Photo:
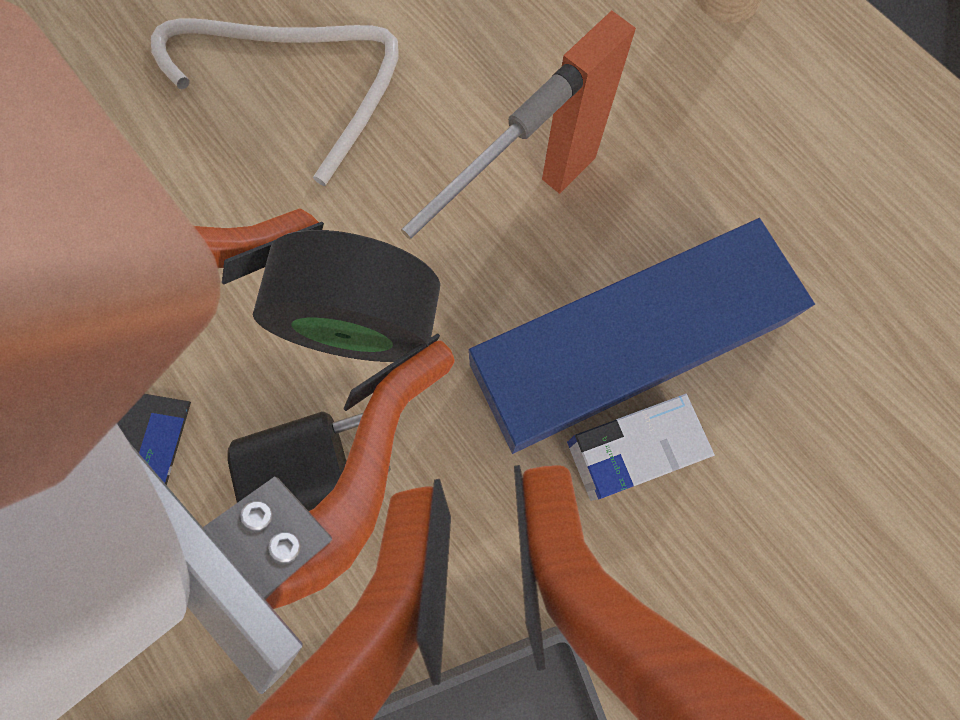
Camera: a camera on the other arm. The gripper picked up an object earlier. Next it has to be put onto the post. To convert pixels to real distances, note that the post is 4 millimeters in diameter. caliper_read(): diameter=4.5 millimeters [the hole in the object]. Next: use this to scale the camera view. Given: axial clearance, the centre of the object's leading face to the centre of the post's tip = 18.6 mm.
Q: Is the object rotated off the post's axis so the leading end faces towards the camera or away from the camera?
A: Away
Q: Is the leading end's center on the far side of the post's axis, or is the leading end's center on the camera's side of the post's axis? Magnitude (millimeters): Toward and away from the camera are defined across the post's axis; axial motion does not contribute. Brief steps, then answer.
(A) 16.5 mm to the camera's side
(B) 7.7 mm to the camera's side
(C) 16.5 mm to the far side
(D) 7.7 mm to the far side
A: Leading end at [357, 269], post at [405, 234]
Gap along the axis ≈ 18.6 mm
Pushed straight on, it lands at [405, 224]
Its miss has a component of 6.4 px towards the camera
Scale that way ≈ 0.83 px/mm
Offset = 6.4 / 0.83 = 7.7 mm
Answer: B
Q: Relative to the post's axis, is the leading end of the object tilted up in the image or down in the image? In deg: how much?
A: Up, 31°
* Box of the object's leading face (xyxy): [271, 228, 440, 301]
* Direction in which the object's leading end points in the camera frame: [0.15, -0.95, 0.28]
